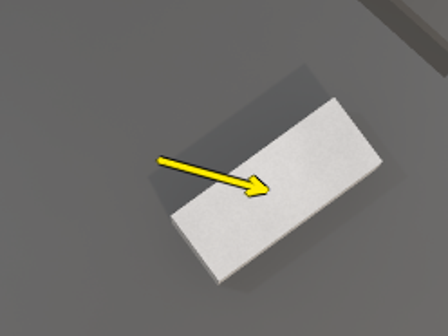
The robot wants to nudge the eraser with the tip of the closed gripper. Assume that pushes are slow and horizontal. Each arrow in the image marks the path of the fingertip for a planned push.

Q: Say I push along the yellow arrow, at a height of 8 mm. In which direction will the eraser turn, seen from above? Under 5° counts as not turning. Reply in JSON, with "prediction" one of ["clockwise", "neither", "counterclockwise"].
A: {"prediction": "counterclockwise"}
